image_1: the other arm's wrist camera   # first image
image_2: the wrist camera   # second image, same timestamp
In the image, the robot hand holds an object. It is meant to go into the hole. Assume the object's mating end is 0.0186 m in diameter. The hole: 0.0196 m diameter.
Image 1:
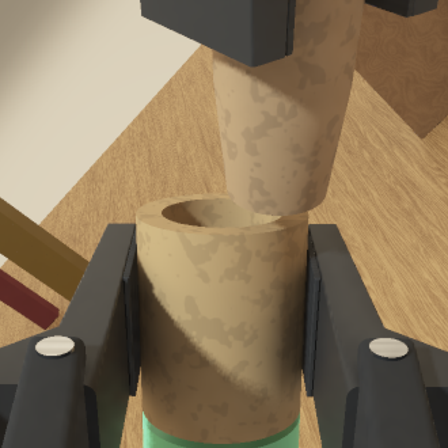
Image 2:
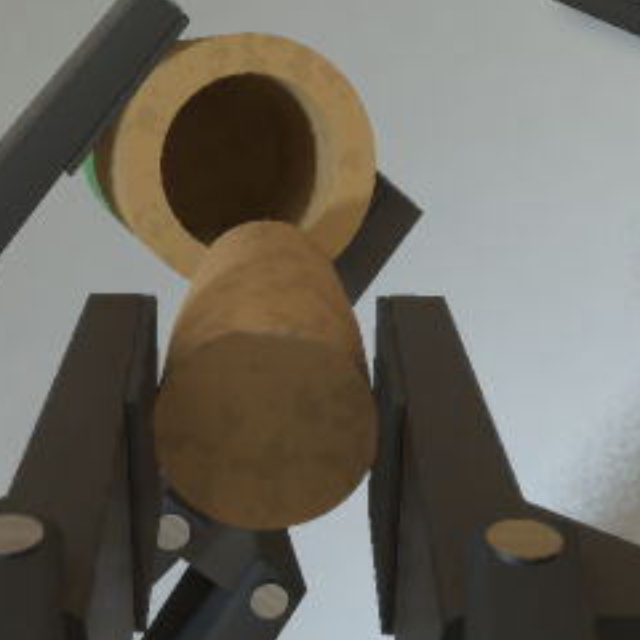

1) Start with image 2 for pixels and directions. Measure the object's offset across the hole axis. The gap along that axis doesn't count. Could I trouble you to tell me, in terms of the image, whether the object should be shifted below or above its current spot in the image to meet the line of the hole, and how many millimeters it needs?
Above, 12.2 mm
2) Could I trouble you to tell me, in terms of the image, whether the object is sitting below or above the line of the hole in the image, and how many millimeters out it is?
Below, 12.2 mm
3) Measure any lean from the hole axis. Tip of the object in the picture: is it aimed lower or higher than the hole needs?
higher
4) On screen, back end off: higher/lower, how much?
Lower, 14°
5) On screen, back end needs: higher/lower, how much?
Higher, 14°
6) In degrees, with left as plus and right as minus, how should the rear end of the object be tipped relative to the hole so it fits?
-11°
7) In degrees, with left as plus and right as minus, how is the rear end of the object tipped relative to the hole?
+11°
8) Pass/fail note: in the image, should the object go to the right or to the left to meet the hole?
To the left
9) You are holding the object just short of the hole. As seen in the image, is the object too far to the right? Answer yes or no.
Yes
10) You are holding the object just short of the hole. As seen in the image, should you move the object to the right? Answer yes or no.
No
